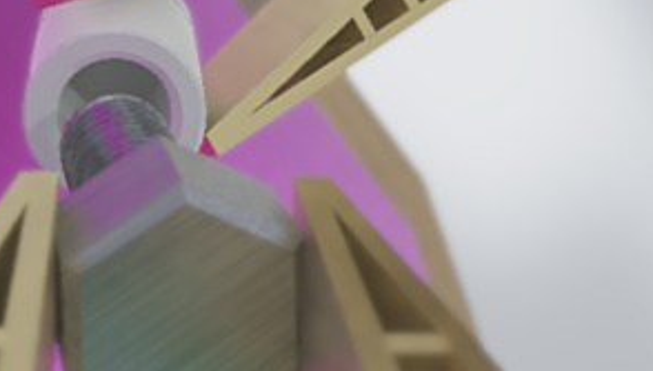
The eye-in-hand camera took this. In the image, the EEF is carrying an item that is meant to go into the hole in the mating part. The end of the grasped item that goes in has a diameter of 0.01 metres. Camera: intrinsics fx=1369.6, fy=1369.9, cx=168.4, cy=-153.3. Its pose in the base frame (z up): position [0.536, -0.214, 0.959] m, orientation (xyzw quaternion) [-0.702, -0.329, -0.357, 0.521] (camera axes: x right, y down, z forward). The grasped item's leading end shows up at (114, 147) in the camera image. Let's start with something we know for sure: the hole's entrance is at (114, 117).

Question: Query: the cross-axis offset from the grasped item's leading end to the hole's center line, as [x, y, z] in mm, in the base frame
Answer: [0.0, 0.0, -0.1]
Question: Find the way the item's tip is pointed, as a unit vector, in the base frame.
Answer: [-0.03, 0.96, -0.29]
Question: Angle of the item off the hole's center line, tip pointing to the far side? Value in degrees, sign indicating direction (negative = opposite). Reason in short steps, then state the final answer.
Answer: Tip at (114, 147)
30 mm back along its center line: (178, 294)
If it were straight, that would be at (111, 323)
The difference has a component of 26.2 px to the near side
At about 14.23 px/mm, that's 26.2 / 14.23 = 1.8 mm
Its back end leans asin(1.8 / 30) = 3° that way, so its tip points to the far side
Answer: +3
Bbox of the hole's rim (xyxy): [55, 61, 172, 172]
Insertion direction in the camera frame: [-0.03, -0.17, 0.99]
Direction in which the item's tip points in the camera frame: [-0.18, -0.11, 0.98]
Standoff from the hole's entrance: 7.3 mm
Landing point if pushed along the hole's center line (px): (115, 117)
